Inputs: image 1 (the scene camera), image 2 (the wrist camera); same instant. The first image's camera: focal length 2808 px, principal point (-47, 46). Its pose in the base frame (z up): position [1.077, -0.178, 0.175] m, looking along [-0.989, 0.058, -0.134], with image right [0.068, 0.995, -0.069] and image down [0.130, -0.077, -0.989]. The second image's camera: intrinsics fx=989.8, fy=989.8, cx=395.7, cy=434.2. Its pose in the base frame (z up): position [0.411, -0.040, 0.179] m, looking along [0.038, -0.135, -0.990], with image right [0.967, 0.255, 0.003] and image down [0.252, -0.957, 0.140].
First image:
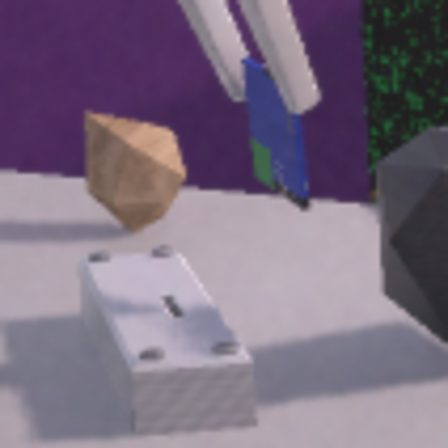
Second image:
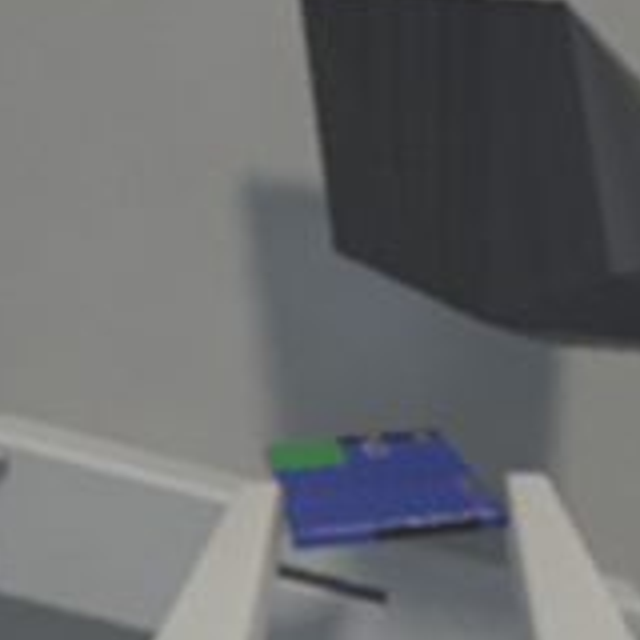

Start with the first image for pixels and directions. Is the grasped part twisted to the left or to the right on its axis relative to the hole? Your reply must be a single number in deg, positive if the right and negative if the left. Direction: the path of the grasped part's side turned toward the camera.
17.7
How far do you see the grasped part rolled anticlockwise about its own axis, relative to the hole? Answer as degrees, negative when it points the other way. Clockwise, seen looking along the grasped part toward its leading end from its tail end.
17.7
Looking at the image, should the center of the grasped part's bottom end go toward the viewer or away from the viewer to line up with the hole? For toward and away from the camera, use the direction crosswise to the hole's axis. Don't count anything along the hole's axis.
toward
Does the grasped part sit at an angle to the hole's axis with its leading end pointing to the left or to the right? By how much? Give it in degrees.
3.5 deg right
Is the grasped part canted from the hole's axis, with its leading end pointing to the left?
no
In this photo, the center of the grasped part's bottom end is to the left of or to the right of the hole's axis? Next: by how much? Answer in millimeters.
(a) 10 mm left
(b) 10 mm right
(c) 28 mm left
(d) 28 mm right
d
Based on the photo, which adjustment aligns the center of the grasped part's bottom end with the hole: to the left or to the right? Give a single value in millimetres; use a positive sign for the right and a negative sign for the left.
-28
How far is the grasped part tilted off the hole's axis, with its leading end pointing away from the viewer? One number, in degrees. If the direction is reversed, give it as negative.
15.1
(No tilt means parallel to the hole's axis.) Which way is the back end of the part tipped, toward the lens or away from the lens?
Toward the lens
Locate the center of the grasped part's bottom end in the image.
(283, 192)
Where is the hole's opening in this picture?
(172, 304)
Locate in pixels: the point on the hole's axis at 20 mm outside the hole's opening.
(167, 224)
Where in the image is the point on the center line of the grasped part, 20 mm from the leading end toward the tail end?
(274, 118)
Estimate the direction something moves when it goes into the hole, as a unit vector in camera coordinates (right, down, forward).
[0.07, 0.99, 0.13]
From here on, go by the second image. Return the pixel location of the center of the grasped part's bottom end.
(352, 443)
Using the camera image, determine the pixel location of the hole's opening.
(315, 582)
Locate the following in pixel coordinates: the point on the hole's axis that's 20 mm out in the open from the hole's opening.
(305, 620)
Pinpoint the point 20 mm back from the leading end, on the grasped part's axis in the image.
(381, 492)
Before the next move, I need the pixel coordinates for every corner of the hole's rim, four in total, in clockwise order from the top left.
(247, 556), (387, 593), (383, 607), (243, 570)
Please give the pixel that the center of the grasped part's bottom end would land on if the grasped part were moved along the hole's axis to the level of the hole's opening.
(358, 420)
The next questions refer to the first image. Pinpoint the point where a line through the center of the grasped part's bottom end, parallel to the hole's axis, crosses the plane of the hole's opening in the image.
(288, 295)
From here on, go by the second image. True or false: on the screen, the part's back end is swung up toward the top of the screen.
False
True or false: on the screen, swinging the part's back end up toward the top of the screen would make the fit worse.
False
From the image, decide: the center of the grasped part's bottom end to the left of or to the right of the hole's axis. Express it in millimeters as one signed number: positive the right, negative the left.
7
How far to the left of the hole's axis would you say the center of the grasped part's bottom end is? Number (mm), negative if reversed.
-7
